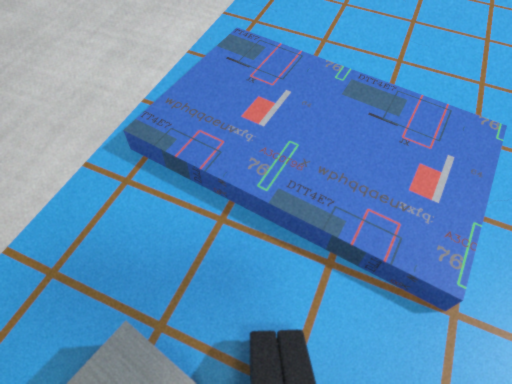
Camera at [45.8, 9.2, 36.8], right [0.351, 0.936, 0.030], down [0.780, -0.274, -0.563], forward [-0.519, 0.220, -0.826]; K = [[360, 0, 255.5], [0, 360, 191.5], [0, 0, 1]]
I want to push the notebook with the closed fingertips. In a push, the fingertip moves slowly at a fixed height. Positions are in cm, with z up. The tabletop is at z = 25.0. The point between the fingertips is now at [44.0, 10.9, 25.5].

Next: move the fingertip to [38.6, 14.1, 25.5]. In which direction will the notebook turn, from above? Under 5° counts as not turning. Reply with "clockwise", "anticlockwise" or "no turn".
no turn

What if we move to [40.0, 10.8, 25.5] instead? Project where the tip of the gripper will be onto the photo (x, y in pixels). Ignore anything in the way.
[230, 230]

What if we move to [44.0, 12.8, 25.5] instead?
[333, 320]

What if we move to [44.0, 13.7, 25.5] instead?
[359, 310]
